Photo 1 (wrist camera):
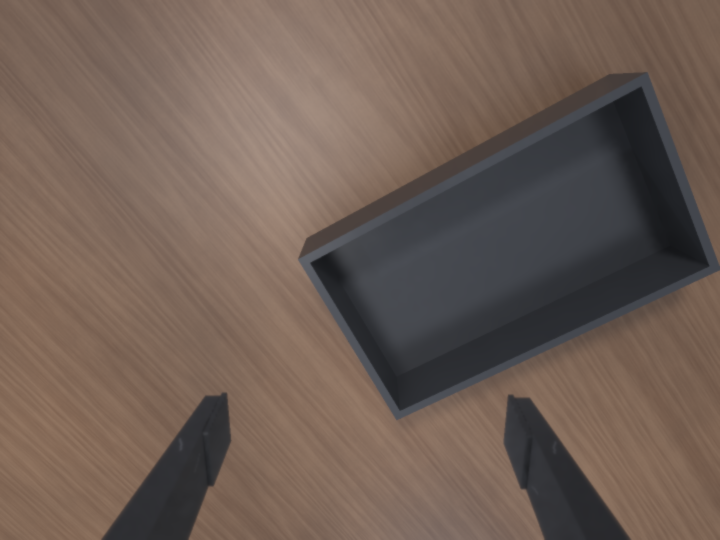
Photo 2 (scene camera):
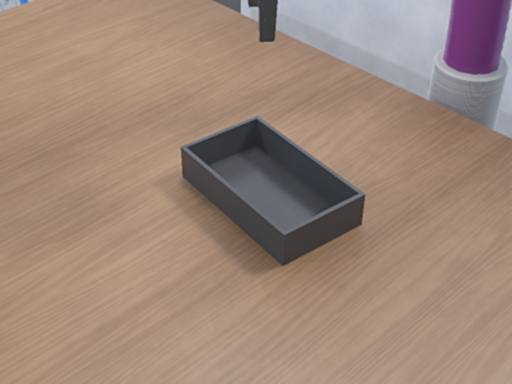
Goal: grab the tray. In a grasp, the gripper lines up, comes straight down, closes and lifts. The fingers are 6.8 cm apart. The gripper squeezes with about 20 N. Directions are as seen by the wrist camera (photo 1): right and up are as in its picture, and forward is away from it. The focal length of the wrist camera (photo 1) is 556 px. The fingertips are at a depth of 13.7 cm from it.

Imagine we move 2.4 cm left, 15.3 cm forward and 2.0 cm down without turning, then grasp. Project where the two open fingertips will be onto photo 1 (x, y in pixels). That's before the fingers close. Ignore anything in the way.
[252, 377] and [383, 378]

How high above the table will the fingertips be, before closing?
2.2 cm

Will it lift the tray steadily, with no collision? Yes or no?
No

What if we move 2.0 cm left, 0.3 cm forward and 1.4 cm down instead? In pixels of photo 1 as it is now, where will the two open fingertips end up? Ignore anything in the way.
[153, 468] and [422, 471]

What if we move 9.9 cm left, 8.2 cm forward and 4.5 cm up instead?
[26, 247] and [198, 248]
